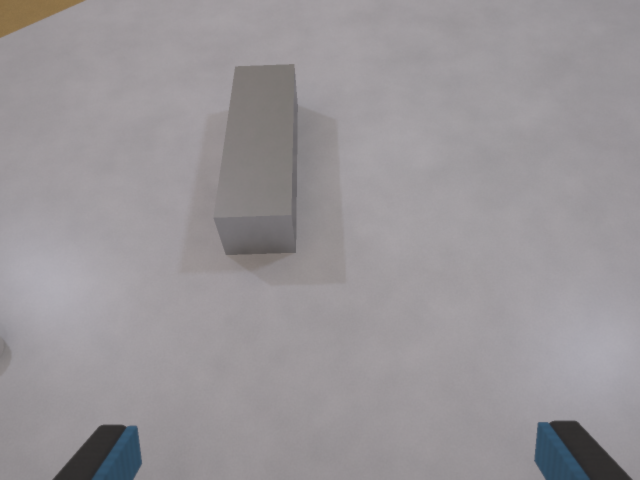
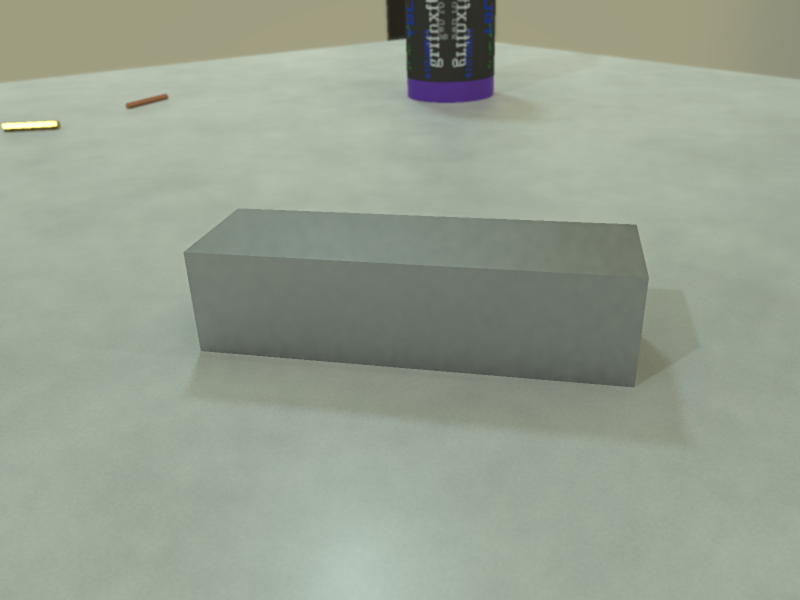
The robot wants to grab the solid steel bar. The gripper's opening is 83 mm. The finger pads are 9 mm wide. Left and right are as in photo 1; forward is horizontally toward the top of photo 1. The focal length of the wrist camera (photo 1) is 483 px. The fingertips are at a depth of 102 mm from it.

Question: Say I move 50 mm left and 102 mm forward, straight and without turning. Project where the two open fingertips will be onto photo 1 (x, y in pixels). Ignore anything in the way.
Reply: (62, 129) and (306, 123)

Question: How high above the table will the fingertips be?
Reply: 103 mm

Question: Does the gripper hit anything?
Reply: No.

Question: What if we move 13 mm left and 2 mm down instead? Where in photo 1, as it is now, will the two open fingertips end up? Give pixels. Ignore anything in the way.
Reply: (83, 447) and (467, 444)

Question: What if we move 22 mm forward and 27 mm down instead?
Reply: (189, 386) and (482, 383)

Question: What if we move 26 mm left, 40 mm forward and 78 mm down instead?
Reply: (161, 386) and (373, 384)
